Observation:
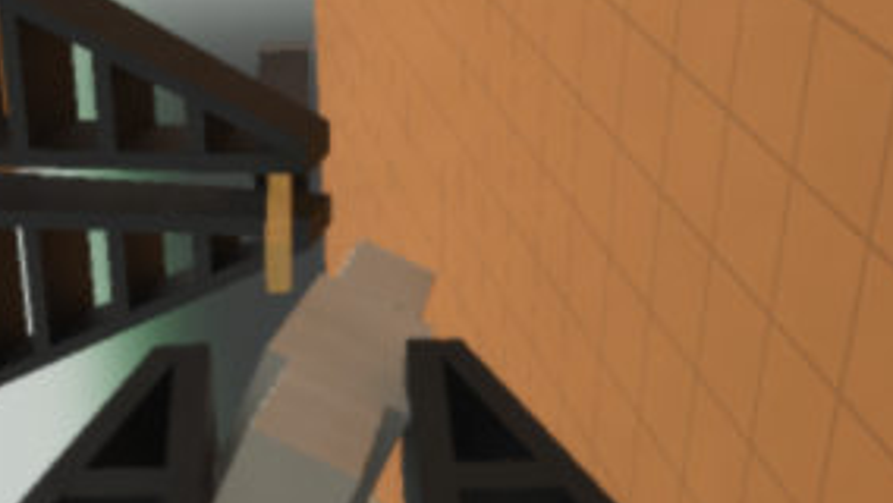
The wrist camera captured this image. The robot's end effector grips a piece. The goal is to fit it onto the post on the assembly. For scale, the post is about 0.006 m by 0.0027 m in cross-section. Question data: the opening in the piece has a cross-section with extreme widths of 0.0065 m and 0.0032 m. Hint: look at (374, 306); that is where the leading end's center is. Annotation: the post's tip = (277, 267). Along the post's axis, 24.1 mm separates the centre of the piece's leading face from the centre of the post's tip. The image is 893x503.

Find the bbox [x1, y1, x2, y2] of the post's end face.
[265, 241, 290, 292]
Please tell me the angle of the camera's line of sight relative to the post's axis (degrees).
18.2°
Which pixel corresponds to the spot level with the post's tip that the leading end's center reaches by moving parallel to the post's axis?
(364, 235)
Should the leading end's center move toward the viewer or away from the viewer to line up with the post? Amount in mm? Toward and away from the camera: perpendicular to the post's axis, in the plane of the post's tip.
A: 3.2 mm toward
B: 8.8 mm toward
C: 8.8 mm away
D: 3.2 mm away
D
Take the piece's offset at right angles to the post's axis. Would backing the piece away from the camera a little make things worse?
No
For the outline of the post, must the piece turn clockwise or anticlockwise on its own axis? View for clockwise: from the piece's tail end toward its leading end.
anticlockwise
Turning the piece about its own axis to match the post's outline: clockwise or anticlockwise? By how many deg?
anticlockwise, 24.5°
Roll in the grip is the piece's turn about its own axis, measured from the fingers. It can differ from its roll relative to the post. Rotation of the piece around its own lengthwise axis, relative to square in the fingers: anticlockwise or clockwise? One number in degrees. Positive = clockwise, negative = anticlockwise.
24.9
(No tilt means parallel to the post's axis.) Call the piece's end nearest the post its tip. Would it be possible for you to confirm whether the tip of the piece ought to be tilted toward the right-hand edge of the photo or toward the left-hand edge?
It ought to be tilted toward the left-hand edge.
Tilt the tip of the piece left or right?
Left
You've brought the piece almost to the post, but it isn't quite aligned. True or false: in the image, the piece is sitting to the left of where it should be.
False
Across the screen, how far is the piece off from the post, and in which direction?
10.3 mm to the right
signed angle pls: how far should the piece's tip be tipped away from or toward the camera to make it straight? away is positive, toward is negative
-5.1°
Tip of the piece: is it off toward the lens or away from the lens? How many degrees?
Away from the lens, 5.1°
